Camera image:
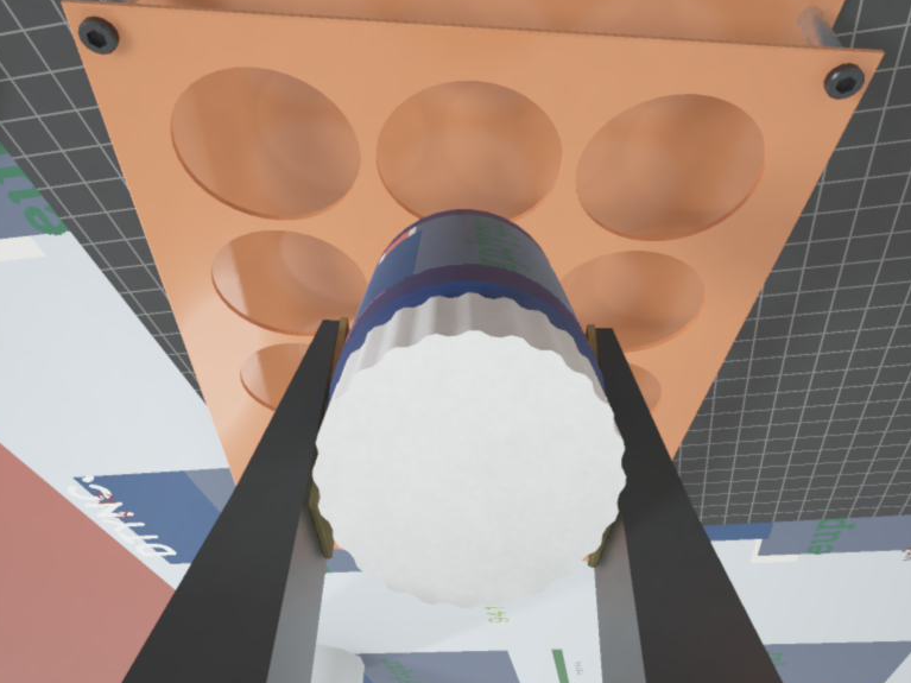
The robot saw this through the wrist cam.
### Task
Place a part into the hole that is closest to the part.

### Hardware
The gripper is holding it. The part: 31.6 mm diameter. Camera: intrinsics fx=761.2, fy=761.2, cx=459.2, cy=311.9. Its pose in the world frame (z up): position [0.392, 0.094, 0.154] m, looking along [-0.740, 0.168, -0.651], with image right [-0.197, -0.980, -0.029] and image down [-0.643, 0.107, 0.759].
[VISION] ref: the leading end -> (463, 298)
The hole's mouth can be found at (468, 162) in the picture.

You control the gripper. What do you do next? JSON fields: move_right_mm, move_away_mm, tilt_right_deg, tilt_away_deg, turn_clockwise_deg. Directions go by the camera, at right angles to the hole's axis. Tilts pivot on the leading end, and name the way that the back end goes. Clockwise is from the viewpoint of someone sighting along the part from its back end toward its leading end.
{"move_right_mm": 0.1, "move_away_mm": 4.7, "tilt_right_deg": -1, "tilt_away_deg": 32, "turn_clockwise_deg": 0}
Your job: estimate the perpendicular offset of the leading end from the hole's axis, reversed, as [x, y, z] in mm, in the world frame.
[-4.6, 0.9, 0.0]
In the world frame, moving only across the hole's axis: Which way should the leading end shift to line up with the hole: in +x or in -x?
-x
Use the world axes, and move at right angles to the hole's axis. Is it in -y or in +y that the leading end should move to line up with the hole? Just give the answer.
+y
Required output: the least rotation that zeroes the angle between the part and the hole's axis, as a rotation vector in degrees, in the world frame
[-8, -31, 0]
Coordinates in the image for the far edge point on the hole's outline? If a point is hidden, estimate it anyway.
(466, 230)
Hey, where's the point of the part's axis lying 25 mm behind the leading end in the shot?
(465, 350)
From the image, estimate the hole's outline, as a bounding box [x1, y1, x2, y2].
[376, 80, 562, 230]
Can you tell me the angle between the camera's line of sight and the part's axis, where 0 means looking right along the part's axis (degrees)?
16.8 degrees
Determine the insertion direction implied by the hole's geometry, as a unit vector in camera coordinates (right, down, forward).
[0.03, -0.76, 0.65]
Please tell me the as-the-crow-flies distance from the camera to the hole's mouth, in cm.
16.4 cm
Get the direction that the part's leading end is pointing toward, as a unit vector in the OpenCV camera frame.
[0.00, -0.31, 0.95]
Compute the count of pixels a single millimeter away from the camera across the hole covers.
3.8
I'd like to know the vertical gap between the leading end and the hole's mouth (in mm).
42.8 mm
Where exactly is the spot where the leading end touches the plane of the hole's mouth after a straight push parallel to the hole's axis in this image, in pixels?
(468, 144)
